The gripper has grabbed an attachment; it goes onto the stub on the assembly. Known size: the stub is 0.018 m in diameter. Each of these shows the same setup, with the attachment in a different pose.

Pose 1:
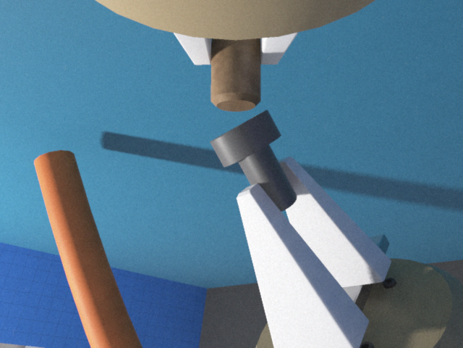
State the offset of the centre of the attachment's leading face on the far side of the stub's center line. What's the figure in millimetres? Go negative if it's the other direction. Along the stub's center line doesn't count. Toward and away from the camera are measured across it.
-2
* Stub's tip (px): [235, 106]
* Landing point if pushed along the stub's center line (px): [238, 104]
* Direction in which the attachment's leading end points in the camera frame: [-0.49, -0.87, -0.10]

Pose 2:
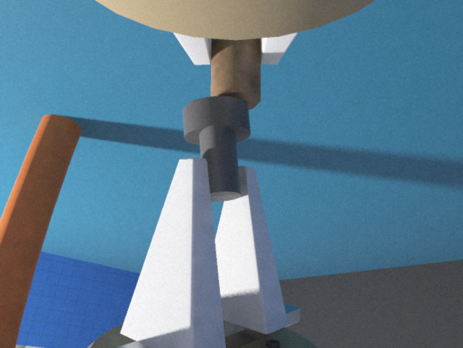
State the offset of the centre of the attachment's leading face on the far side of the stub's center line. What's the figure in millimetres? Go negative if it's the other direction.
-2
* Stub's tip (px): [235, 106]
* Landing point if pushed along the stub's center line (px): [215, 104]
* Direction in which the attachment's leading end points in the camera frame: [-0.08, -0.98, 0.19]

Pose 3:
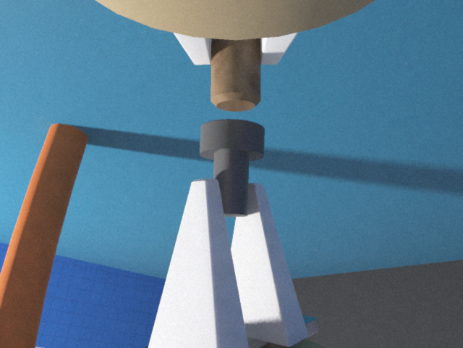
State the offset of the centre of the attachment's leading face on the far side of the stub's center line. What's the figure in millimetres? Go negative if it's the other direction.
2
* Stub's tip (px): [235, 106]
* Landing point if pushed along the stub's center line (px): [232, 107]
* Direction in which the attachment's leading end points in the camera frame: [0.04, -0.99, 0.15]

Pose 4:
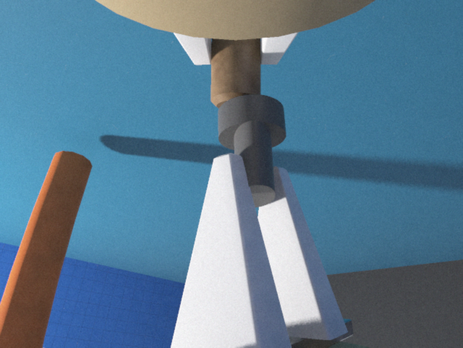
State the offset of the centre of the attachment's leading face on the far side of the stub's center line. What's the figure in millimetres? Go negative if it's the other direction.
-2
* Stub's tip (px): [235, 106]
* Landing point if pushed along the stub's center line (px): [250, 103]
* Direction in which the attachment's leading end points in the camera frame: [-0.03, -0.94, 0.35]

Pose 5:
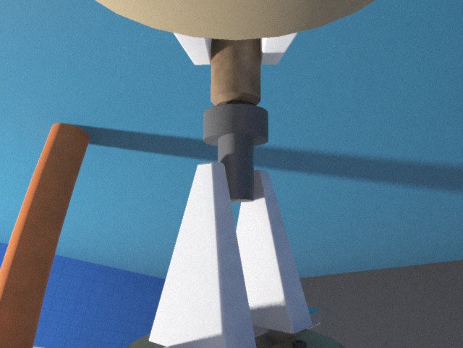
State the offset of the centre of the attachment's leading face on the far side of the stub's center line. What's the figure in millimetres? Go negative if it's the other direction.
0
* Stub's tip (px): [235, 106]
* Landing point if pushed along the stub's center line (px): [235, 106]
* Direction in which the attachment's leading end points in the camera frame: [0.00, -0.99, 0.12]

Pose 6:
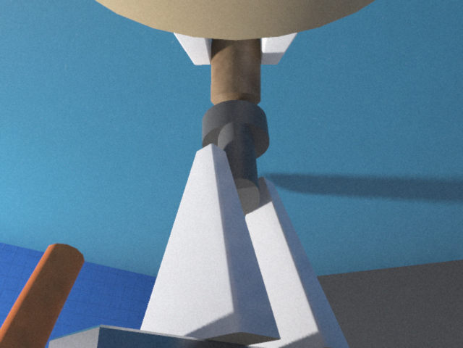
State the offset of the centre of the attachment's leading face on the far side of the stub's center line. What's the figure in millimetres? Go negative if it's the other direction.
0
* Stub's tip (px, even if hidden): [235, 106]
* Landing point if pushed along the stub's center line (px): [234, 105]
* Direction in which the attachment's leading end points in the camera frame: [-0.05, -0.84, 0.54]

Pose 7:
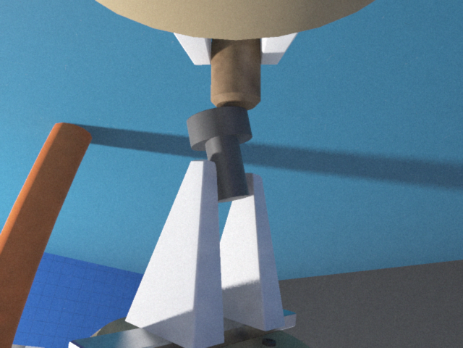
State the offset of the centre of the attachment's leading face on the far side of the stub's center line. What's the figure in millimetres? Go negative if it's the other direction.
6
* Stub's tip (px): [235, 106]
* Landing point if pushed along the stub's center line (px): [216, 110]
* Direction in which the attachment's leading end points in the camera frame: [-0.19, -0.98, 0.12]

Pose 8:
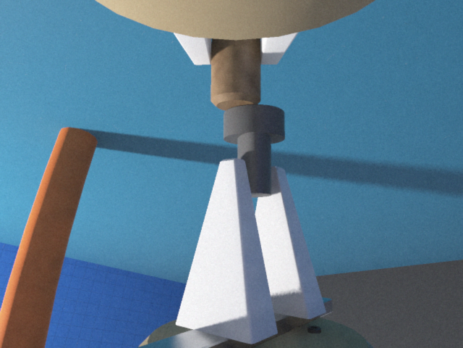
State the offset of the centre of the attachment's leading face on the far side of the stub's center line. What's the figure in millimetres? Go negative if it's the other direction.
9
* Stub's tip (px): [235, 106]
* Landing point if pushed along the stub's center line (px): [254, 112]
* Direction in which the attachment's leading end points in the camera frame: [0.00, -0.99, 0.12]
